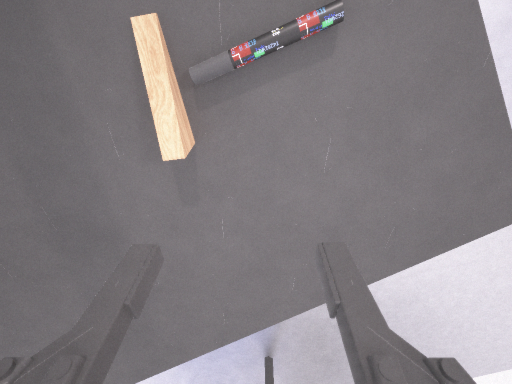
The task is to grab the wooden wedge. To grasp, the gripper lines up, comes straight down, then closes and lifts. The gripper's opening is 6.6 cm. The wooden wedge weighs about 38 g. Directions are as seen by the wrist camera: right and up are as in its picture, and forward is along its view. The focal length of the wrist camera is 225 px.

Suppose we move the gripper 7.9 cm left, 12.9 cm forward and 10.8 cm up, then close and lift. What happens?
It's held firmly, and lifts cleanly.

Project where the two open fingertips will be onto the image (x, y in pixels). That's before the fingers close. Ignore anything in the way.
(136, 110) and (201, 108)

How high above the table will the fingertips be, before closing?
1.5 cm

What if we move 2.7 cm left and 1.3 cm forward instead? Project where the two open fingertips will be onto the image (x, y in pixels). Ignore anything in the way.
(117, 245) and (251, 243)

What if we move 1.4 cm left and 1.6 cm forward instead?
(147, 243) and (279, 242)
